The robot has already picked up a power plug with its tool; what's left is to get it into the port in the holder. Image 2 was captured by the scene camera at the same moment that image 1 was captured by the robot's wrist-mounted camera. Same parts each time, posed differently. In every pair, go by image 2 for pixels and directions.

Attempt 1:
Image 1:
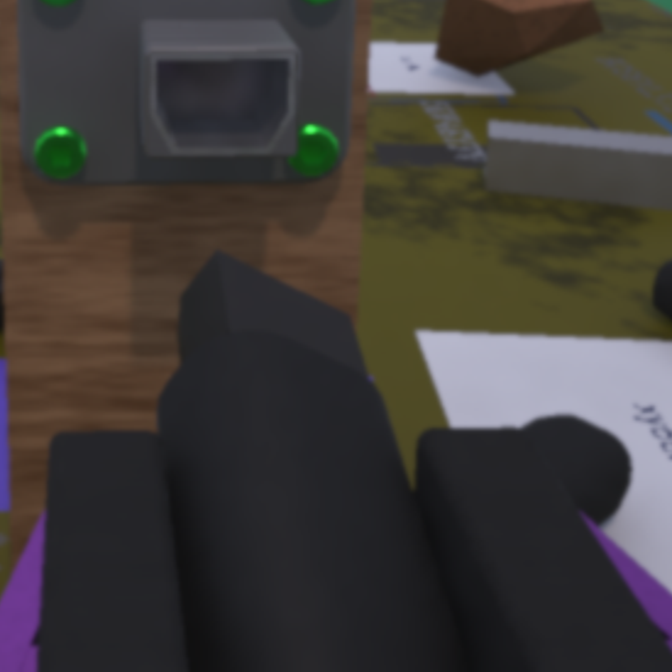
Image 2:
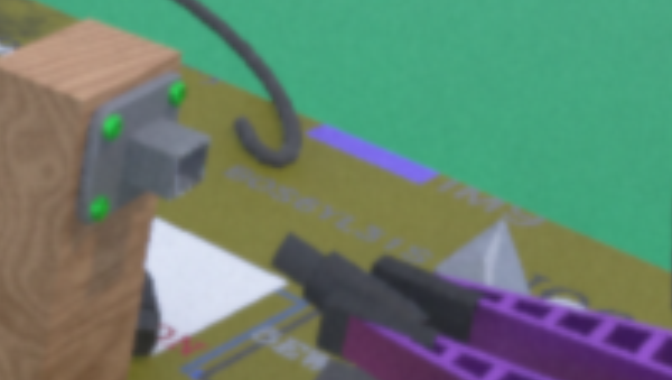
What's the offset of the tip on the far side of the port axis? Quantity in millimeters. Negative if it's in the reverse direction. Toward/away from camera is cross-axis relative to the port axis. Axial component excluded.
+5

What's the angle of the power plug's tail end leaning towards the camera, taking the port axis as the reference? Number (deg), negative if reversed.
-5.8

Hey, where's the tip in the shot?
x=284, y=251

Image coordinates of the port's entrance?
x=190, y=168

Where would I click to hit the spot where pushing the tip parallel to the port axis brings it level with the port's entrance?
x=183, y=209

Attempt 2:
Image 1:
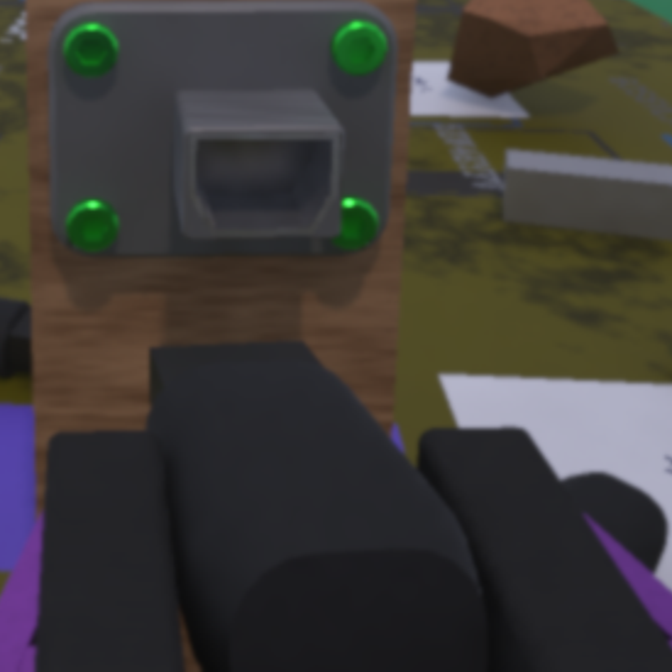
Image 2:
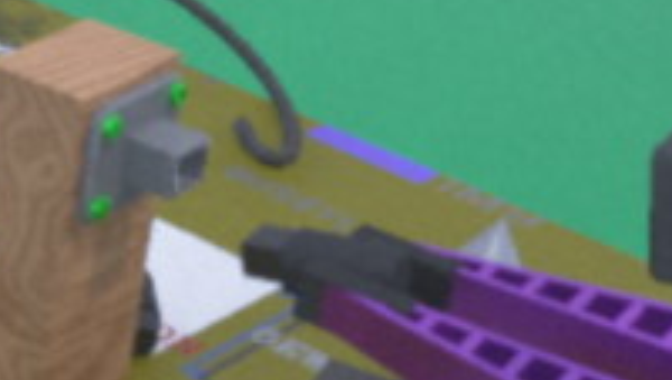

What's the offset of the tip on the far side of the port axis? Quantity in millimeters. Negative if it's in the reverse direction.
-1

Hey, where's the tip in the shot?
x=251, y=251

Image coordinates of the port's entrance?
x=190, y=168

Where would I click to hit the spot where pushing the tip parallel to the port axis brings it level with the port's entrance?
x=170, y=217

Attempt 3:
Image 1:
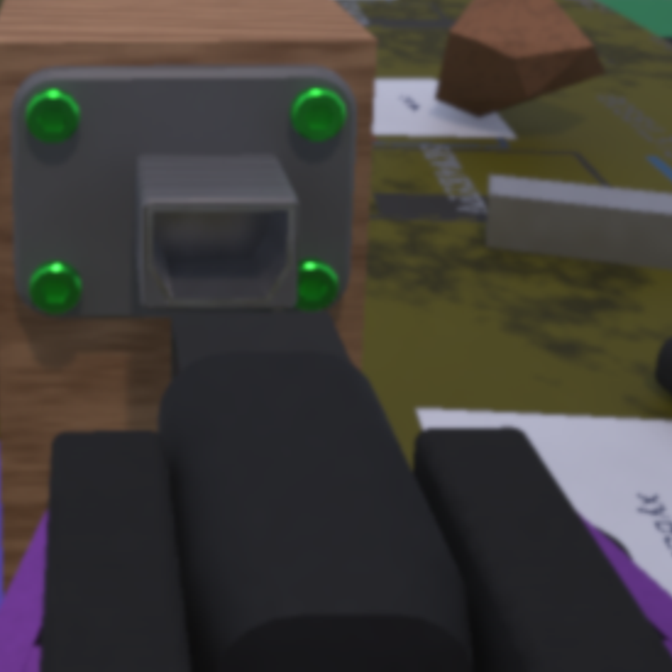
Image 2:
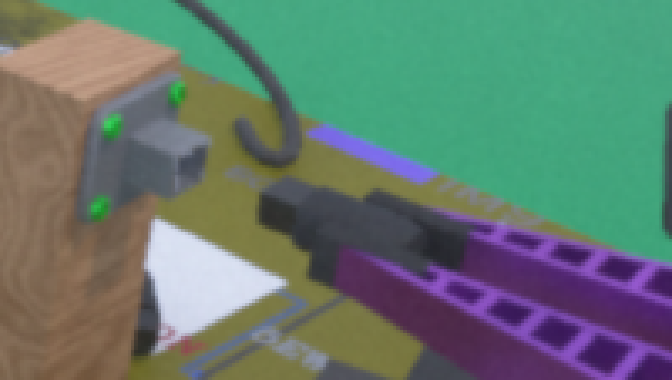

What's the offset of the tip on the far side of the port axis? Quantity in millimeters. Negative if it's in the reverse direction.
0

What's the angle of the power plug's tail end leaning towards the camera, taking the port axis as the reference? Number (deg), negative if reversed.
0.0

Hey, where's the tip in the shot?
x=269, y=200

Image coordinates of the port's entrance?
x=190, y=168

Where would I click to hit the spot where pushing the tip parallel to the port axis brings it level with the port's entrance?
x=190, y=168

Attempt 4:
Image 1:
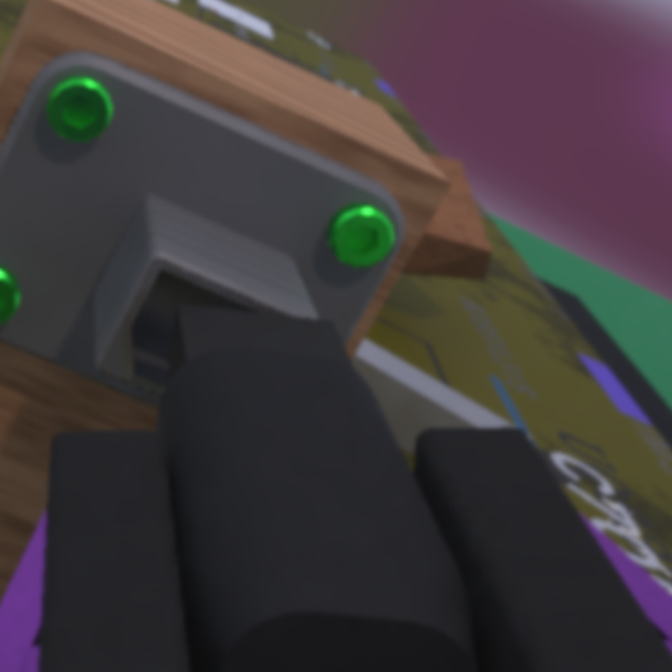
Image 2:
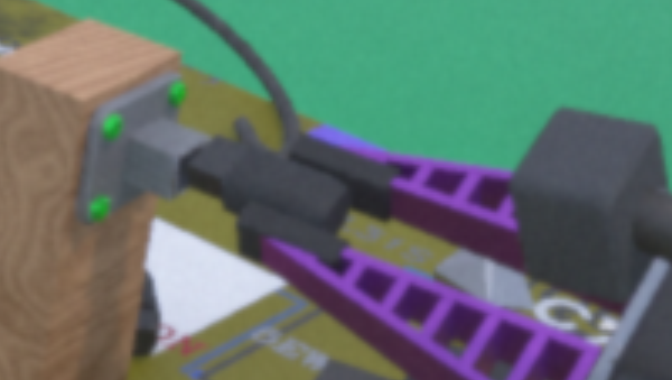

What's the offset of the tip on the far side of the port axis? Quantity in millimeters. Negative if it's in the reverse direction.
+3

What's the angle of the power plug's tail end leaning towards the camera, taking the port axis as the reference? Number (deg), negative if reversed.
-0.6

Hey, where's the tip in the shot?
x=201, y=163

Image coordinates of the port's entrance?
x=190, y=168

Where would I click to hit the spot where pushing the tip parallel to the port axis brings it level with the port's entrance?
x=197, y=161

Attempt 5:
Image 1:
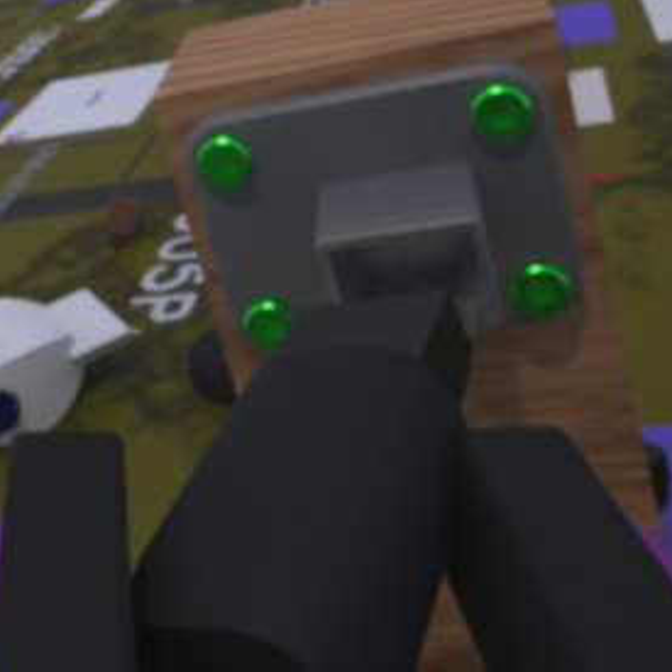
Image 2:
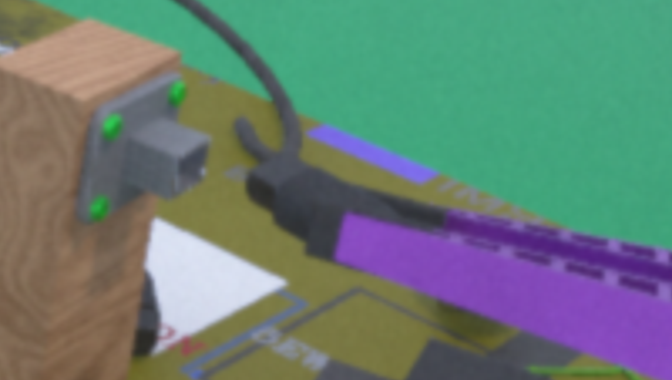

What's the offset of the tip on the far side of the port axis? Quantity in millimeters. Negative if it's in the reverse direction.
-3

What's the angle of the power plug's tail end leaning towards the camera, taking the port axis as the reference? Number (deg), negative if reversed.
+14.0

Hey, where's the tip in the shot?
x=265, y=177

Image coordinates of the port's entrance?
x=190, y=168

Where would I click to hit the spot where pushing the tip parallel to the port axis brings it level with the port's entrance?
x=192, y=149

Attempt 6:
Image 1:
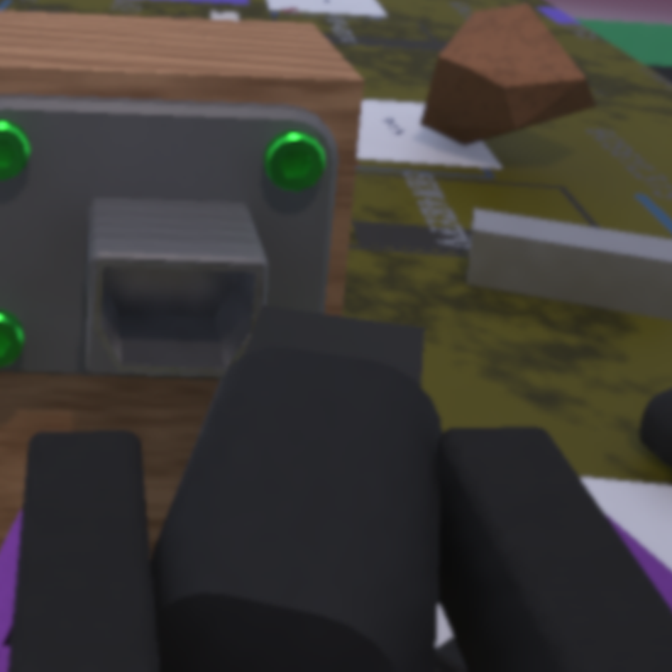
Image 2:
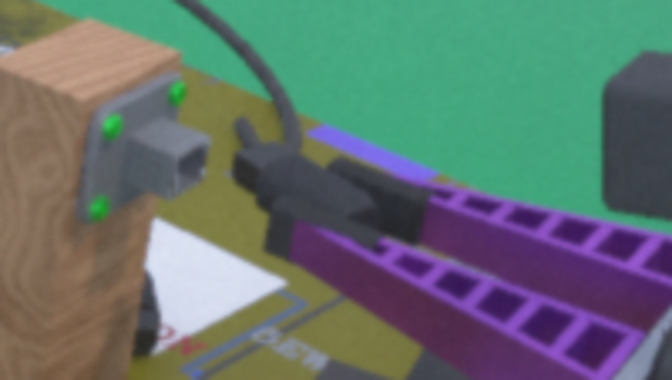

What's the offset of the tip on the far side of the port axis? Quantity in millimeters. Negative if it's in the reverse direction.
+13

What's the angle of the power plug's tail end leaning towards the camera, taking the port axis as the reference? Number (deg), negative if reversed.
+16.0

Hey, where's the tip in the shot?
x=250, y=162

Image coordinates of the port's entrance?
x=190, y=168

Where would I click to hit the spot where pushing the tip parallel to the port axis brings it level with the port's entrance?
x=218, y=149
